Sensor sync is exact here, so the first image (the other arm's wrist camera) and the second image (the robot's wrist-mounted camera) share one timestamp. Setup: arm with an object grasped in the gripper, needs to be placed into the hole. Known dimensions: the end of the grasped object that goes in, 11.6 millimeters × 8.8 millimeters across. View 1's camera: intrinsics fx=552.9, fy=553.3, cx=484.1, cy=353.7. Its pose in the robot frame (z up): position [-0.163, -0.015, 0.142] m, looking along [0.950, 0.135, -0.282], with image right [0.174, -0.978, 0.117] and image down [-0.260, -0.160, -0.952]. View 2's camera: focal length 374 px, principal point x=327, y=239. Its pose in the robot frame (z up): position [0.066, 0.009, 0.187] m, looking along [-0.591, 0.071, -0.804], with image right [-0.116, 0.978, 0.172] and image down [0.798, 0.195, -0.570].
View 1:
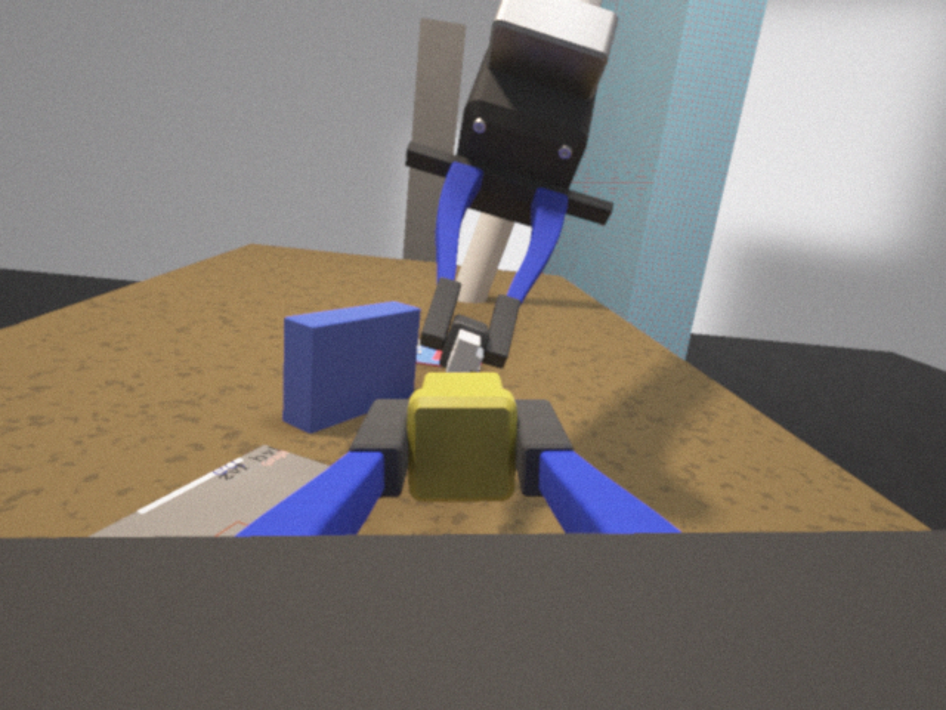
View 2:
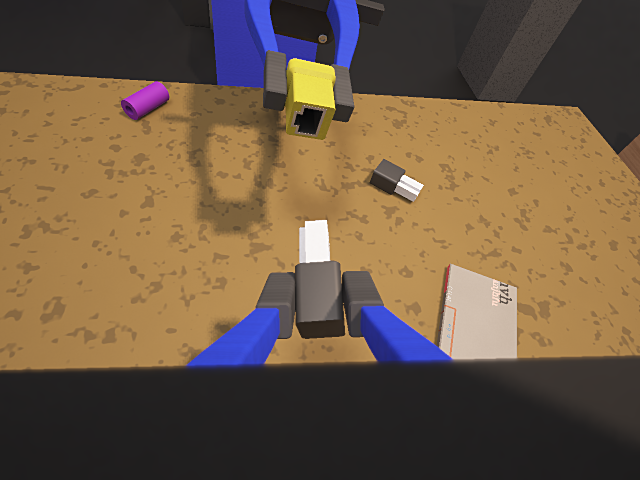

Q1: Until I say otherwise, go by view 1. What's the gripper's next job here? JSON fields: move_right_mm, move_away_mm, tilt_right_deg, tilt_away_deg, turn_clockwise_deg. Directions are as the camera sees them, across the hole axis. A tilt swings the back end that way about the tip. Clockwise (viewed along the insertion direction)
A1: {"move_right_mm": 0.0, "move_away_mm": 0.1, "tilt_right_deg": -1, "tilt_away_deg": -1, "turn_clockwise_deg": 20}
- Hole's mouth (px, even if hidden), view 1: x=462, y=410
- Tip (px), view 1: x=462, y=359
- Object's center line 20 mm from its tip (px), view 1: x=464, y=346
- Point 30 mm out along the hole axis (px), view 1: x=462, y=375
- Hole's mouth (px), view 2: x=310, y=121
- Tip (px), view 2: x=317, y=230
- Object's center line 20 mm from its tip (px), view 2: x=319, y=288
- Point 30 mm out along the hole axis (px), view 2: x=314, y=183
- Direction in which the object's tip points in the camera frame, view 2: [-0.05, -0.87, 0.50]
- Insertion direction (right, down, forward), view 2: [-0.07, -0.86, 0.50]
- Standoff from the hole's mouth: 4.90 cm
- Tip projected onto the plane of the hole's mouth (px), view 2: x=310, y=121
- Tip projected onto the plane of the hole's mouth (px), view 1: x=462, y=409

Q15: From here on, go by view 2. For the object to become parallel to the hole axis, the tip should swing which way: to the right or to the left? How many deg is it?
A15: 1 deg left
